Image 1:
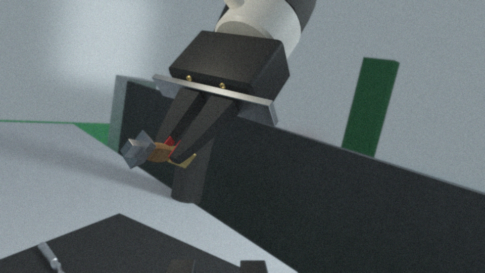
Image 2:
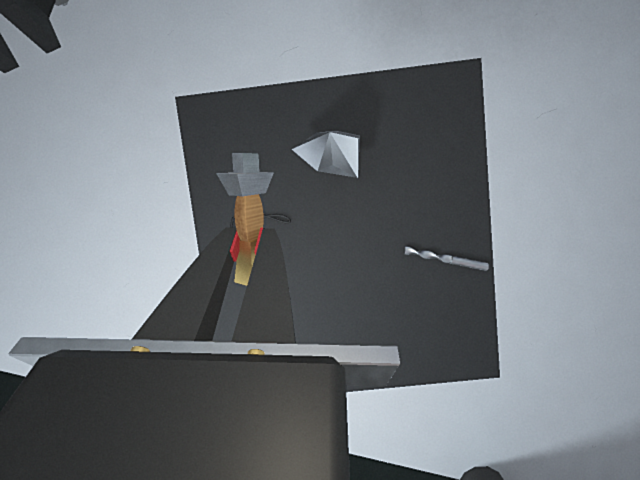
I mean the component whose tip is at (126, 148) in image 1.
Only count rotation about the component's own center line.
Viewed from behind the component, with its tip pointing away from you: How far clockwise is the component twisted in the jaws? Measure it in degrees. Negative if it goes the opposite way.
-27

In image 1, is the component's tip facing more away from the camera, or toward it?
toward
